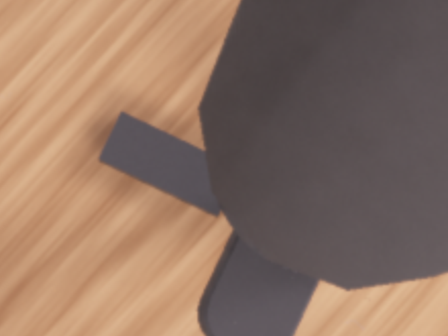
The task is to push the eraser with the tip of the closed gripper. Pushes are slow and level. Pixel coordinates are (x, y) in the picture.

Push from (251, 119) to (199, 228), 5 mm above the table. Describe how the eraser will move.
It slides, and turns clockwise by about 50° (seen from above).
